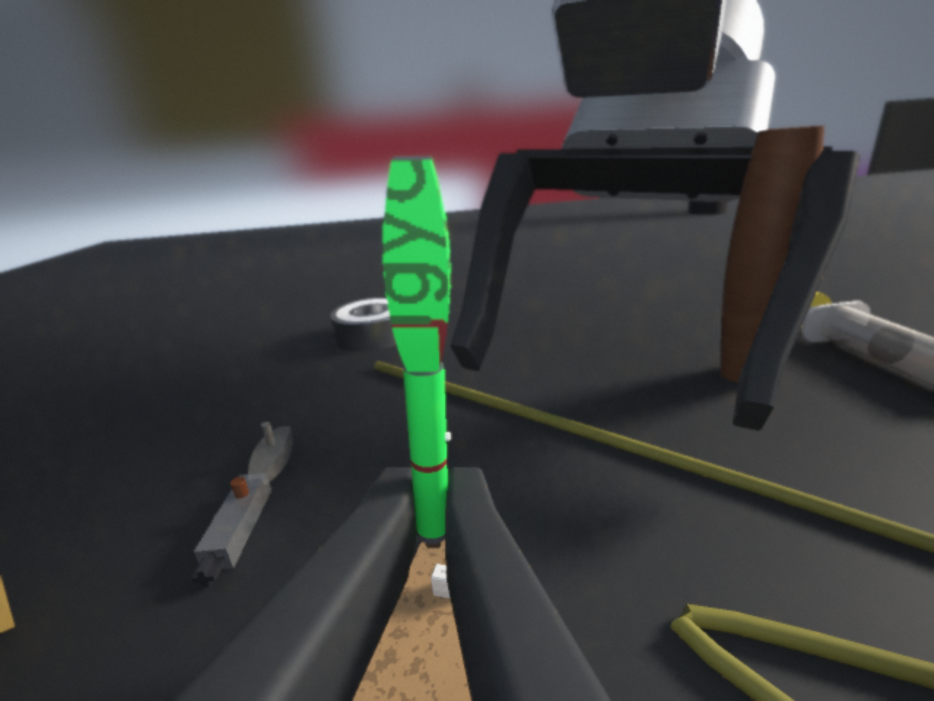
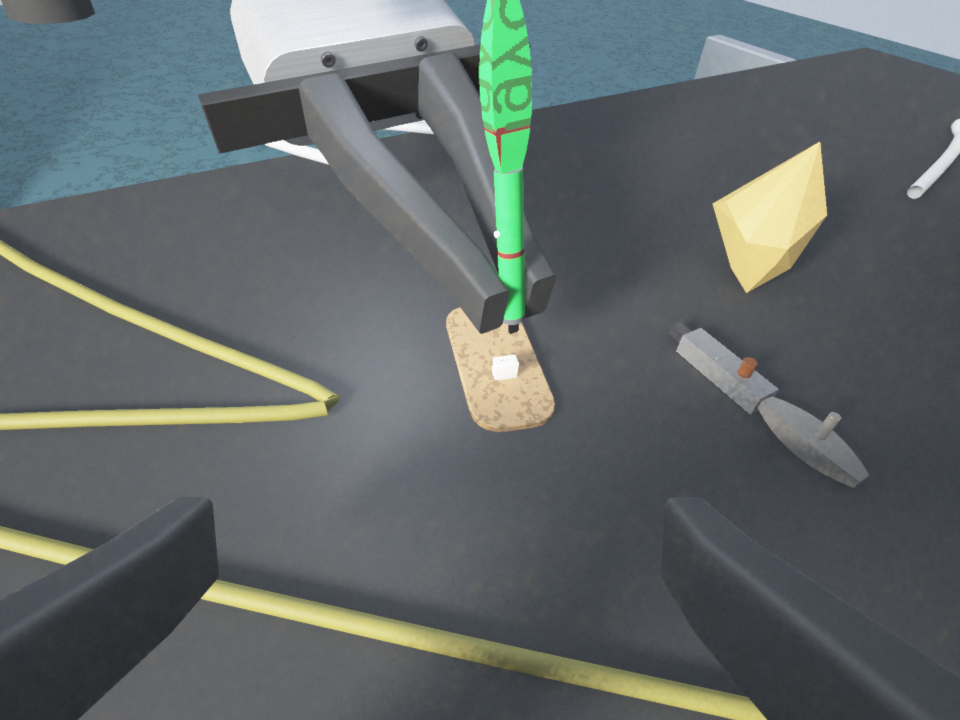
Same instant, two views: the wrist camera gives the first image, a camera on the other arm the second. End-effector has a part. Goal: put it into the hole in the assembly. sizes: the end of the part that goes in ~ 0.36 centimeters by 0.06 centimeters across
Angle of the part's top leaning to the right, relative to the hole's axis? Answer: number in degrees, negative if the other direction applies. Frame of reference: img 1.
3
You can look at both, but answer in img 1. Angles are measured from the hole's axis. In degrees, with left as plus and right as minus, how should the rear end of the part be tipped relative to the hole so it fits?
+3°
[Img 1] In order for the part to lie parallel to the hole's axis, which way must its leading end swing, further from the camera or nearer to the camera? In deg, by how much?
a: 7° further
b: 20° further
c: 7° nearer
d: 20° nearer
c
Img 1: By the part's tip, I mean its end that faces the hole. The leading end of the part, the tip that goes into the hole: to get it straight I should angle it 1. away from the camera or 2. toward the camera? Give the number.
2
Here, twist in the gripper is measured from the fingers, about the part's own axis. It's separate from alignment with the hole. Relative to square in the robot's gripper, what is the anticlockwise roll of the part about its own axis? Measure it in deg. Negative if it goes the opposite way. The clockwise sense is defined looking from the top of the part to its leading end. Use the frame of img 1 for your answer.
0
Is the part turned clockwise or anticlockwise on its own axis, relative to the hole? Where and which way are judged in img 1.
Anticlockwise
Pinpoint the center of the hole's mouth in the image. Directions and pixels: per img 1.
(447, 572)
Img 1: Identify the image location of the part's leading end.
(433, 547)
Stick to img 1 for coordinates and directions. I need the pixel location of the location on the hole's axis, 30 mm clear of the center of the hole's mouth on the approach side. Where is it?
(434, 472)
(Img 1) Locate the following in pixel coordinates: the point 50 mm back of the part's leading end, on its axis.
(423, 365)
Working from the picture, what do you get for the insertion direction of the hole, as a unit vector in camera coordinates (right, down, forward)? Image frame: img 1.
[0.07, 0.91, 0.40]
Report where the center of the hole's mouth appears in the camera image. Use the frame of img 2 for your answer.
(506, 359)
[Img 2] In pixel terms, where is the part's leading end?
(513, 332)
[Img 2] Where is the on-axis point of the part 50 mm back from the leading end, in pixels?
(508, 167)
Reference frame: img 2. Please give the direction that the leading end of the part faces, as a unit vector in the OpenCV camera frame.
[0.06, 0.76, 0.64]
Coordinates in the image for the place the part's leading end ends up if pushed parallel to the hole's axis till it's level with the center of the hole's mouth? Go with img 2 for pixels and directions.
(510, 355)
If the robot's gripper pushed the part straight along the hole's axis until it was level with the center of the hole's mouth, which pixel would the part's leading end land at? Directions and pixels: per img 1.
(437, 576)
